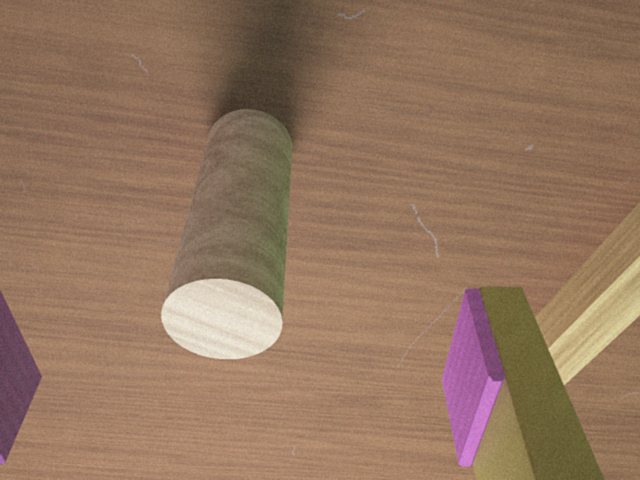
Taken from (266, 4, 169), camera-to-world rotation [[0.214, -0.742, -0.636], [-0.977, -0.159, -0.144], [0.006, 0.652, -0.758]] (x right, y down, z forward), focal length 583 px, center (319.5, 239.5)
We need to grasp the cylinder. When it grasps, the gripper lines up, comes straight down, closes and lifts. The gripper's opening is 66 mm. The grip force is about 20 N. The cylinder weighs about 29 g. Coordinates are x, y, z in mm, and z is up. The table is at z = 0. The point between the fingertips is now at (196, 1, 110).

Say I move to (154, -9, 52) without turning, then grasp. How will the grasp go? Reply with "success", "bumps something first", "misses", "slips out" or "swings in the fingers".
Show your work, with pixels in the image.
Open fingertips: (156, 272) and (394, 274)
Their height above the table: 52 mm
Way in: clear.
The fingers overlap it by 25 mm from their tips.
Width at the pads: 30 mm
Once gripped, the pads press on it about 5° from head-on.
Weight: about 29 g
Center of mass: (238, 219), 7 mm horizontally from the middle of where it's gripped
The pads can hold that.
Answer: success

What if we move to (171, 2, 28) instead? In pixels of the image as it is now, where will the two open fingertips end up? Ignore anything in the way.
(139, 167) and (369, 170)
